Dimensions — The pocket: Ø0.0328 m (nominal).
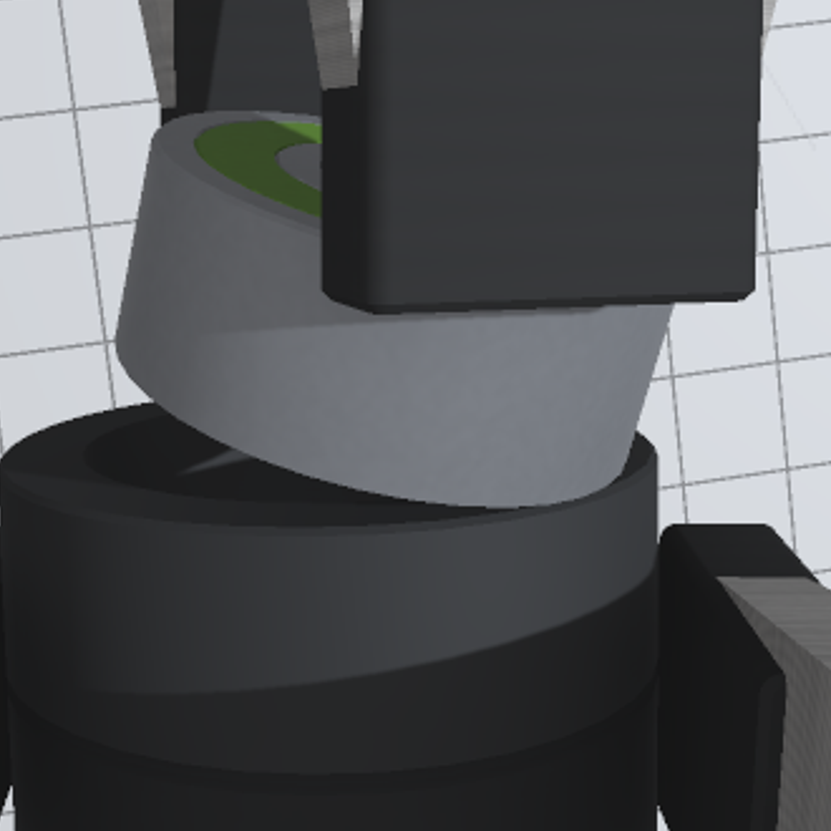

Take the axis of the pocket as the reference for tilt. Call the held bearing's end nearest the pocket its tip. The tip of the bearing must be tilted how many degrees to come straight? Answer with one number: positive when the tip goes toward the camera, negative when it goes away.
+11°
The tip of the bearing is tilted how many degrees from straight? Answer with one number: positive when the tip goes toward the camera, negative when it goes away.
-11°
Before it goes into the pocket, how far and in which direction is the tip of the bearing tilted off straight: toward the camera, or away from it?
11° away from the camera
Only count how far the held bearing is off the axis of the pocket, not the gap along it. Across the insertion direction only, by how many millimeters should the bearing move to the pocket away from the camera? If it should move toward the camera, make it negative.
+9.0 mm
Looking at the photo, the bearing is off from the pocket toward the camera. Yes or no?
Yes
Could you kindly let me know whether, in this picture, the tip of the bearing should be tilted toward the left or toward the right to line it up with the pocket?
The tip should be tilted toward the right.
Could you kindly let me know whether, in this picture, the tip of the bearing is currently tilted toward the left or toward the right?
The tip is tilted toward the left.
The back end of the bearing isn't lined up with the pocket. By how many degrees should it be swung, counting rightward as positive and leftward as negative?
-14°
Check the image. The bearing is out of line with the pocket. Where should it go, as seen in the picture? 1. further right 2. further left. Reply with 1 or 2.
2
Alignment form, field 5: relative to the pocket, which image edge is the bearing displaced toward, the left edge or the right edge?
Right edge
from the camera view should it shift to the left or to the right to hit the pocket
to the left
